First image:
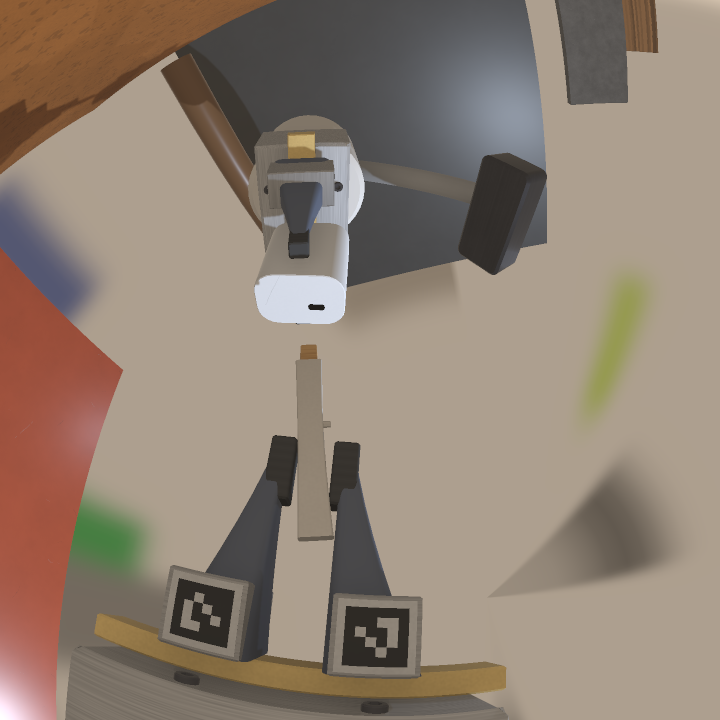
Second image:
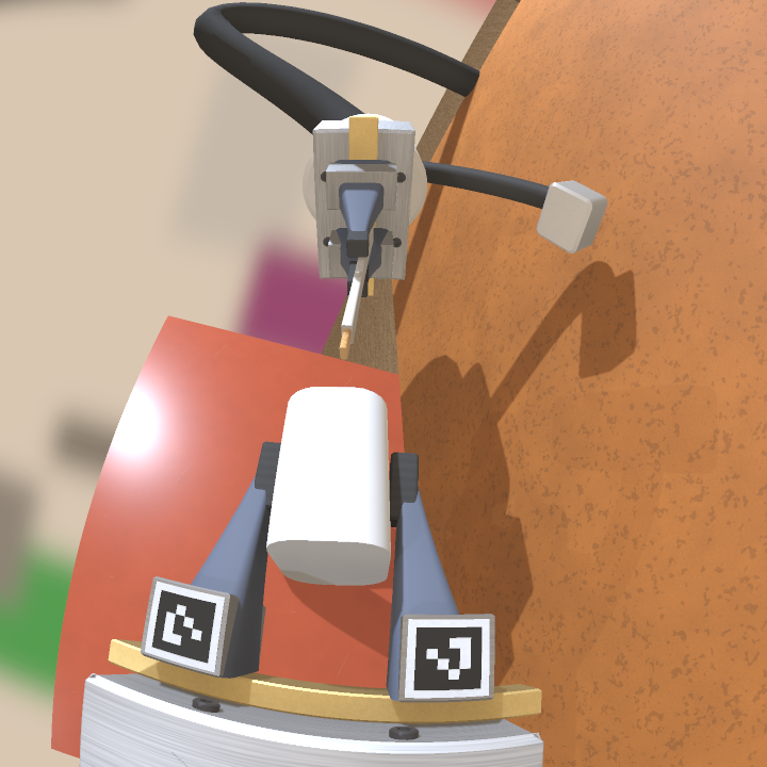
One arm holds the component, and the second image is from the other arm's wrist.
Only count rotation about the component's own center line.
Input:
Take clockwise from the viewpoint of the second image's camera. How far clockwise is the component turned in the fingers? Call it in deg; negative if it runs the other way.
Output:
1
